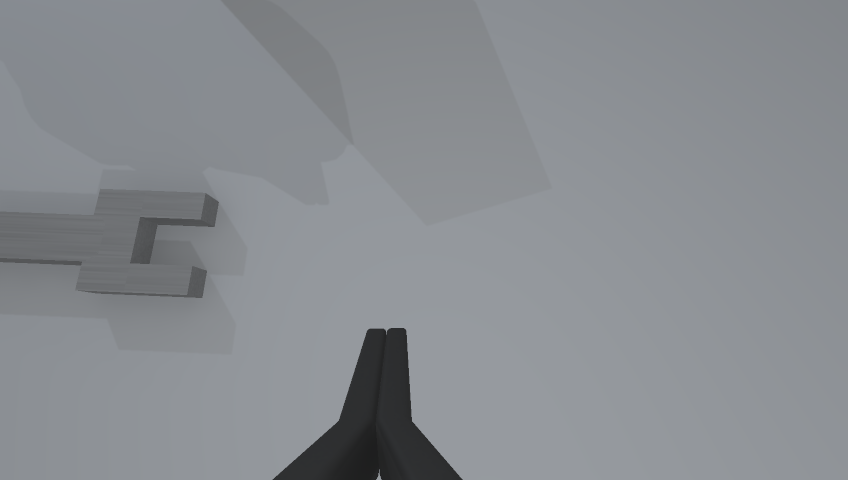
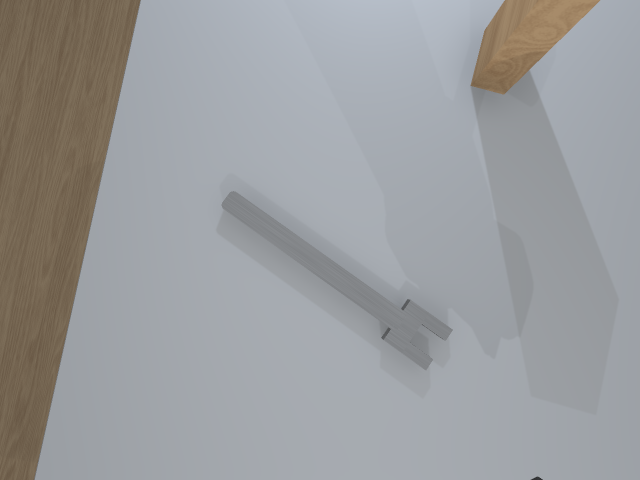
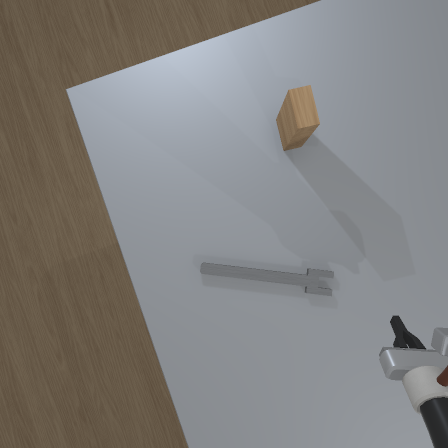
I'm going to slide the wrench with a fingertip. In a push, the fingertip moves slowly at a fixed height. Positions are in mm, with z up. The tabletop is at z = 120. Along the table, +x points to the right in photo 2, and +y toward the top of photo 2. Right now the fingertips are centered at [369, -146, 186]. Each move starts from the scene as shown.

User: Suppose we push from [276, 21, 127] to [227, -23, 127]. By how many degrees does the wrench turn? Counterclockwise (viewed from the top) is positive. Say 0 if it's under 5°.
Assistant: -20

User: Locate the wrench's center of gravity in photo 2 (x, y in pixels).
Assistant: [340, 279]

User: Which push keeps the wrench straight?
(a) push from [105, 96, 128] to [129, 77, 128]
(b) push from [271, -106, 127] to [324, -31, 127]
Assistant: (a)

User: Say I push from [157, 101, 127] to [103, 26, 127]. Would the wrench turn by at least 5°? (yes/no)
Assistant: yes

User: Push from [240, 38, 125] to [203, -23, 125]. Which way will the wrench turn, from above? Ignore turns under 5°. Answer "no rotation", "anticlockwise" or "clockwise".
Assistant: anticlockwise

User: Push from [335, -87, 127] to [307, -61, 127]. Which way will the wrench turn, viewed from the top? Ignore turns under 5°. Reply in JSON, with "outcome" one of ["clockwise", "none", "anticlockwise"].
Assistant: {"outcome": "none"}
